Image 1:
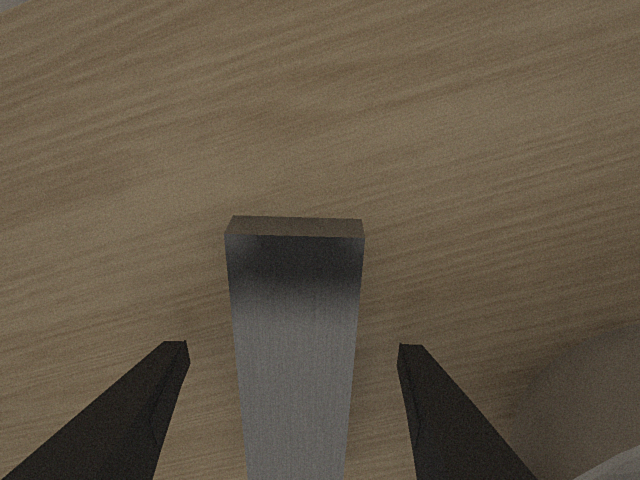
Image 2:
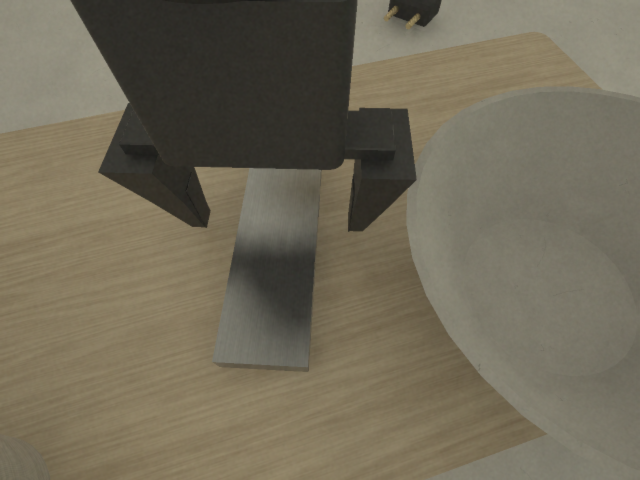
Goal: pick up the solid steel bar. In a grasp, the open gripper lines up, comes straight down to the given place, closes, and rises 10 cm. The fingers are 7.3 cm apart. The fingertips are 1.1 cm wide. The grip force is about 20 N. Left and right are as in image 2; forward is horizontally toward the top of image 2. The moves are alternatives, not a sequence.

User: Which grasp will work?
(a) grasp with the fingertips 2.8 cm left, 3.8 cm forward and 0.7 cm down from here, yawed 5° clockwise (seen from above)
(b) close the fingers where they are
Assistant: (b)

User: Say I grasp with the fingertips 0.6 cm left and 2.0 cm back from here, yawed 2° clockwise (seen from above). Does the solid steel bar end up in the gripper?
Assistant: Yes

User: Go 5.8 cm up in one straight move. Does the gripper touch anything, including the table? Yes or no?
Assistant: No

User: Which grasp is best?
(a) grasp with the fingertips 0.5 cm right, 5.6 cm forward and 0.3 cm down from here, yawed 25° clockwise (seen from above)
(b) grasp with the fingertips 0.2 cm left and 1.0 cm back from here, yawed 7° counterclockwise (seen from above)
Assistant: (b)

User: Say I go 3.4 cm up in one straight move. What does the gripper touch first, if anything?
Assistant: Nothing

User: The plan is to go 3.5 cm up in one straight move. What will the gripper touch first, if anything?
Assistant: Nothing
